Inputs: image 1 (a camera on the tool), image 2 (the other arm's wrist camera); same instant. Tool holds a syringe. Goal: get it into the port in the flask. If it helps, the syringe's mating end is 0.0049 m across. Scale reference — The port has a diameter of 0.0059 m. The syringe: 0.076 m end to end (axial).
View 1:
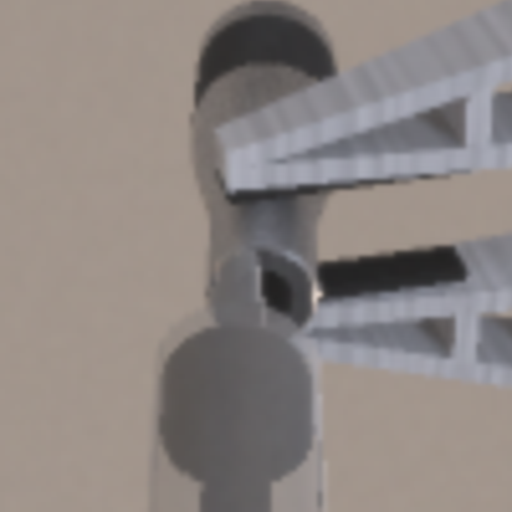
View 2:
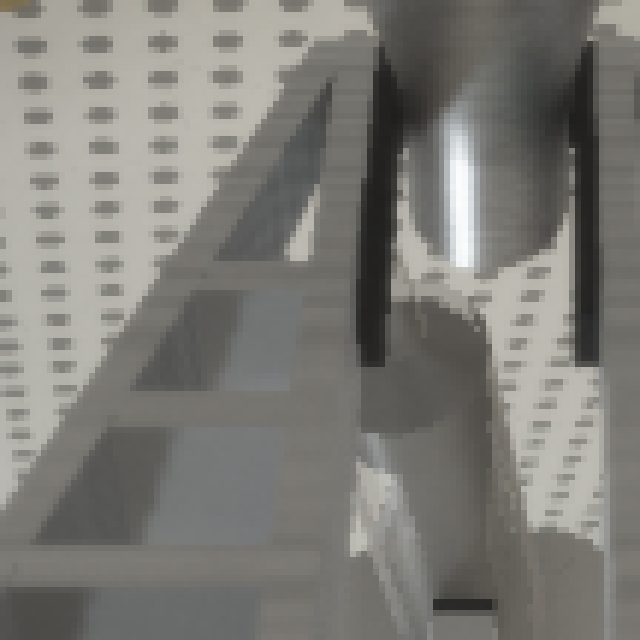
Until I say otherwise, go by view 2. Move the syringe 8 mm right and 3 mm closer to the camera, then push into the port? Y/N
No. Swing the syringe's rear end 6° left, pivoting on its tip. Then make that move, and push it straight in.
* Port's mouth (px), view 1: (262, 297)
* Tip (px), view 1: (237, 265)
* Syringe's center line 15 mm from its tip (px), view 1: (237, 375)
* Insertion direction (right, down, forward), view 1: [0.00, -0.68, 0.73]
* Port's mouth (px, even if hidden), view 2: (488, 205)
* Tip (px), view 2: (371, 250)
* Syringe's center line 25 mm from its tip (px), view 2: (419, 423)
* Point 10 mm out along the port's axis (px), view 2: (490, 284)
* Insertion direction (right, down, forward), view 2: [0.01, -0.59, -0.81]
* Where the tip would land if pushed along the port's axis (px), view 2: (364, 182)
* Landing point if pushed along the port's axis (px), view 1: (239, 217)
